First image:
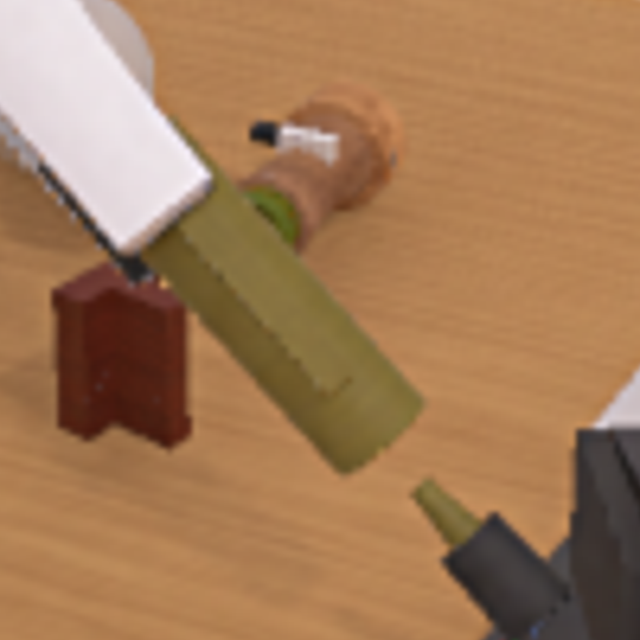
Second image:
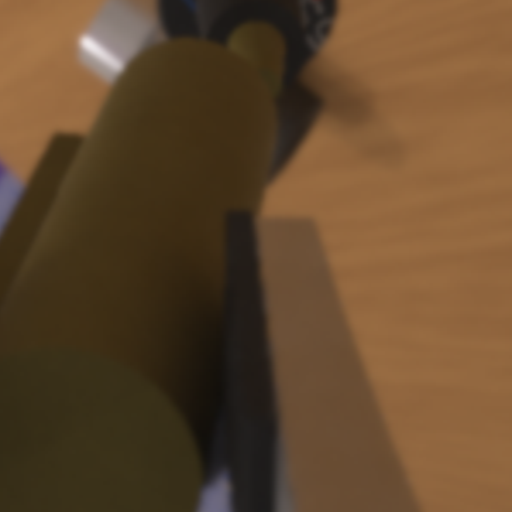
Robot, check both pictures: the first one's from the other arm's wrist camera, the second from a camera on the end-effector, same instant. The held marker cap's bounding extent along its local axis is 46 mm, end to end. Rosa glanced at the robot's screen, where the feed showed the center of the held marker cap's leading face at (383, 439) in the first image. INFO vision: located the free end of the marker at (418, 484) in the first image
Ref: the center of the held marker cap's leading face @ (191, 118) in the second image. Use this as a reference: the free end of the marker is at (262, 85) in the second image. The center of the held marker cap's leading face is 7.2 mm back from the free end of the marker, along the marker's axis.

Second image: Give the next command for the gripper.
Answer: Swing the held marker cap's tail end 9° to the right, pivoting on its leading end. Shift the held marker cap 0.0063 m to the right and 0.0008 m away from the viewer. Then push it straight on.
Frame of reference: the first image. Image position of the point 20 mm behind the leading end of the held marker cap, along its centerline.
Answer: (275, 318)
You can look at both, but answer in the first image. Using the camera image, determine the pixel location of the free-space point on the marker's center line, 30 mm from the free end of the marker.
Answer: (256, 311)
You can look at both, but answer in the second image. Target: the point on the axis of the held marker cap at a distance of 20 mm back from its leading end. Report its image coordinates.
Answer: (151, 233)
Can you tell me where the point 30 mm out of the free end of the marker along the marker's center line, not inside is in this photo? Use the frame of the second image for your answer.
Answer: (294, 256)
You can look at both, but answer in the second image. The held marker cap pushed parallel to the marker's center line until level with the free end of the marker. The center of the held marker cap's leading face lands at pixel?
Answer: (189, 85)
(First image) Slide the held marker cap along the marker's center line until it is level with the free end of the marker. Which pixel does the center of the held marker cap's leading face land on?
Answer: (423, 482)
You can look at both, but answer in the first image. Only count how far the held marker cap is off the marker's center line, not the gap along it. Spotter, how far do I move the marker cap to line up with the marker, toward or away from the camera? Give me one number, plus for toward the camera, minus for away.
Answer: -6.3 mm
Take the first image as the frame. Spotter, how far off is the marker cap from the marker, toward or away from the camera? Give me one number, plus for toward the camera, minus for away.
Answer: +6.3 mm
